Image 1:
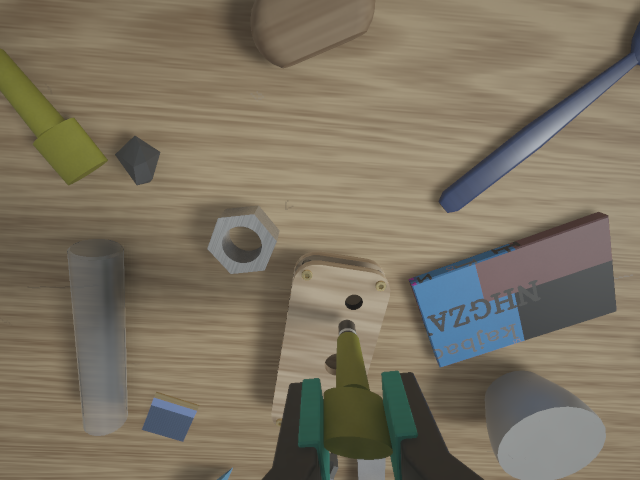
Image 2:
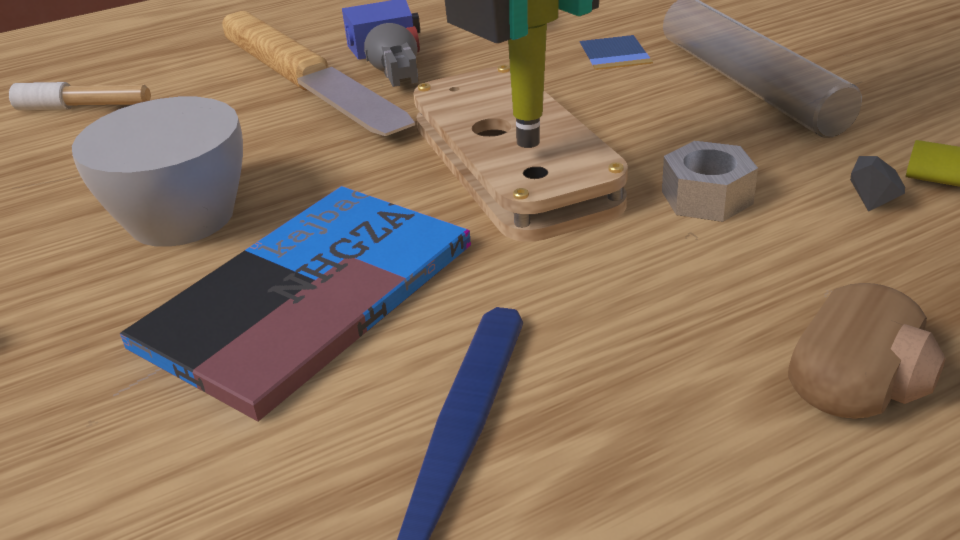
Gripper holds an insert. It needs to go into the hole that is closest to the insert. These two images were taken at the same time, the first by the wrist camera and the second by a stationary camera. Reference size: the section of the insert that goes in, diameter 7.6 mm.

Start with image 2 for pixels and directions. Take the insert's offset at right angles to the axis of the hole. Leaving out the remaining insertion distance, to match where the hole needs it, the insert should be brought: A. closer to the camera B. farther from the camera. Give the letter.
A

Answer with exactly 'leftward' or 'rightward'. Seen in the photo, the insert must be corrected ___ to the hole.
rightward

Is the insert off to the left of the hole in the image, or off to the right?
It's off to the left.
